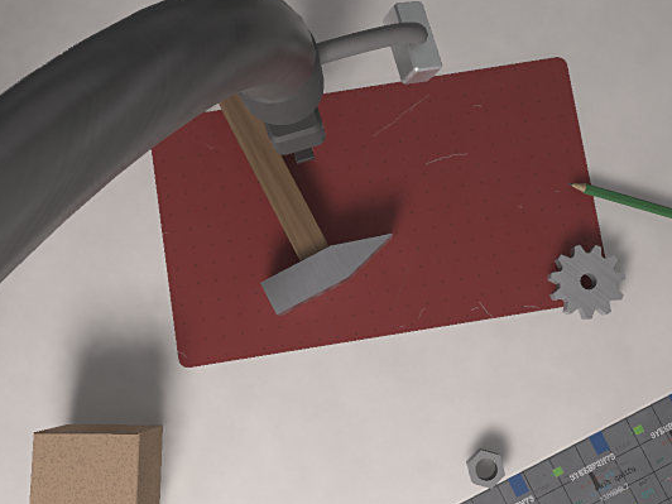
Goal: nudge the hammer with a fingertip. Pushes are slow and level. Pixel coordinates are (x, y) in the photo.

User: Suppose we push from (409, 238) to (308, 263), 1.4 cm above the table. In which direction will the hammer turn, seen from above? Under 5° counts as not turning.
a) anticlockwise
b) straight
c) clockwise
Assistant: a
